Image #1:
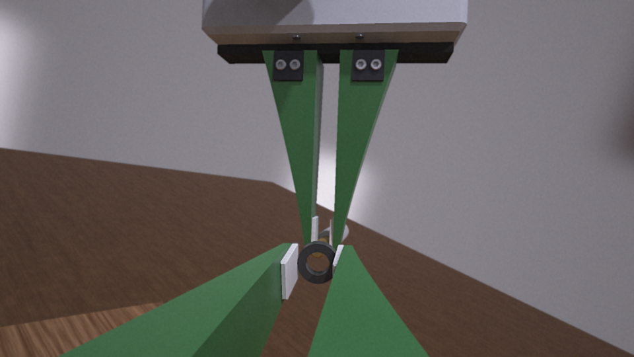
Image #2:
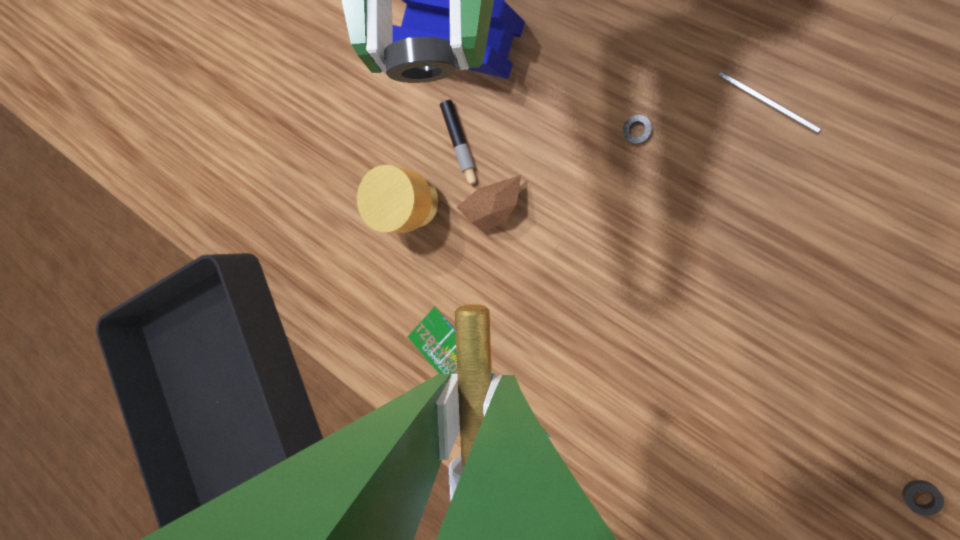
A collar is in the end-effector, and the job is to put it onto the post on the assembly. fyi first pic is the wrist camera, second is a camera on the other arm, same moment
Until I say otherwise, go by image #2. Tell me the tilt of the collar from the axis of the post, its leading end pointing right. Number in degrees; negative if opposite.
3
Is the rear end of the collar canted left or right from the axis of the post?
Left
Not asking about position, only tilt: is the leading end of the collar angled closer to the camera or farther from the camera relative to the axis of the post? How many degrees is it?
8 deg closer
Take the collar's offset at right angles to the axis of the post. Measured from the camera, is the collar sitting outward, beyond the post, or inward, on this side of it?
Inward
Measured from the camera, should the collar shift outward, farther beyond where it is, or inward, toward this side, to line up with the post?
Outward
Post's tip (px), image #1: (317, 250)
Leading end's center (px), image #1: (318, 260)
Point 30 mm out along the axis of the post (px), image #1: (307, 258)
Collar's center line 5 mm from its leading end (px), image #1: (317, 263)
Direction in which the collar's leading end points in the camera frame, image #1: [0.08, -0.08, 0.99]
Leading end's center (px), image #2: (421, 73)
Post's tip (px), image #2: (471, 307)
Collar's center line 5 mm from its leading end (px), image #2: (419, 49)
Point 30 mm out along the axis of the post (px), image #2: (466, 179)
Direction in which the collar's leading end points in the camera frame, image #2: [0.10, 0.99, 0.04]
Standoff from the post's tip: 5.31 cm
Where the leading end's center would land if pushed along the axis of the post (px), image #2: (434, 311)
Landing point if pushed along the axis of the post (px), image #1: (333, 244)
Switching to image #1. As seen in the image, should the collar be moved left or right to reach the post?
Left
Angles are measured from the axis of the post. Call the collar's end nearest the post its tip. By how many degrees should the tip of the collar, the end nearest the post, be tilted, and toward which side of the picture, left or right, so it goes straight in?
4° to the right
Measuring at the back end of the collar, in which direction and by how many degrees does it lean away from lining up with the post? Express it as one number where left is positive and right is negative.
-4°
